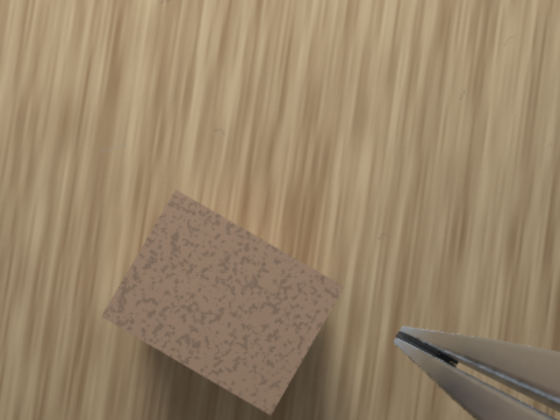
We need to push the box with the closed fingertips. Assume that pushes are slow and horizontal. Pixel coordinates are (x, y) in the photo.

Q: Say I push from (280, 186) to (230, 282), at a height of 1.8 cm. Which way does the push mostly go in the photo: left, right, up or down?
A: down

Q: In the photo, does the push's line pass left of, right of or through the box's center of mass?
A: Through it

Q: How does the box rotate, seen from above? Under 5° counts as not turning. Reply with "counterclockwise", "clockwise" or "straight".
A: straight
